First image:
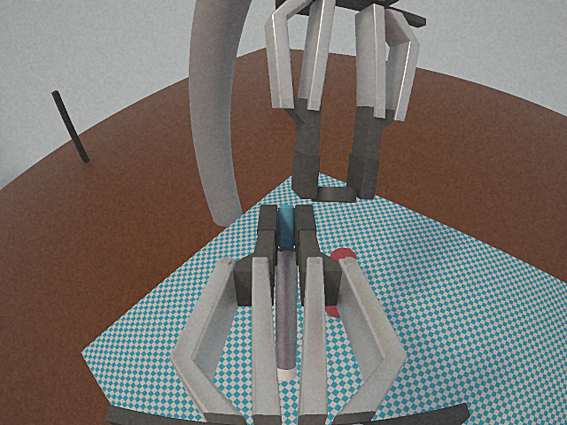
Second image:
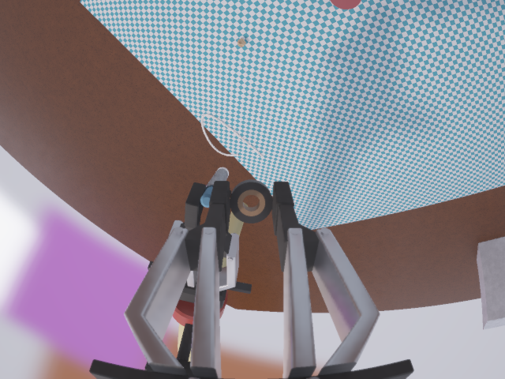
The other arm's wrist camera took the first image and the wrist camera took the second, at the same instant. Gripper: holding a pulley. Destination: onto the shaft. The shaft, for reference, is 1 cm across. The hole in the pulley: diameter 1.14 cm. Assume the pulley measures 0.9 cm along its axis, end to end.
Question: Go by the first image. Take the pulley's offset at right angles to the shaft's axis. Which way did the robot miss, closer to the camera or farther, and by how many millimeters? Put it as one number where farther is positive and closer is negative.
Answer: +11.5 mm

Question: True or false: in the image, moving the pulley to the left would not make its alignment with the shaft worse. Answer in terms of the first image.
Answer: True

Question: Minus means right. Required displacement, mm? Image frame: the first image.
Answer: 28.7 mm

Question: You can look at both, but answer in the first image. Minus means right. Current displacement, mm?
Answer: -28.7 mm
